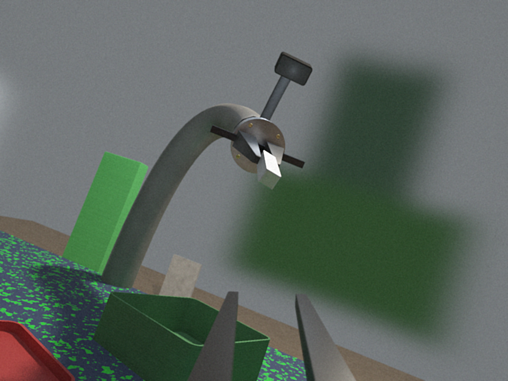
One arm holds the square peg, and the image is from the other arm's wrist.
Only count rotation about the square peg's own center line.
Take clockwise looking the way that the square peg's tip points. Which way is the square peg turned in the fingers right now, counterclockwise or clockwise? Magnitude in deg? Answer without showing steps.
Counterclockwise, 10 degrees
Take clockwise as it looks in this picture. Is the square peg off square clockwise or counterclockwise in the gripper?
Clockwise
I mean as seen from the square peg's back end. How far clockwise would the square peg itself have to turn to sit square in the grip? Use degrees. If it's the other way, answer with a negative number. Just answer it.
10
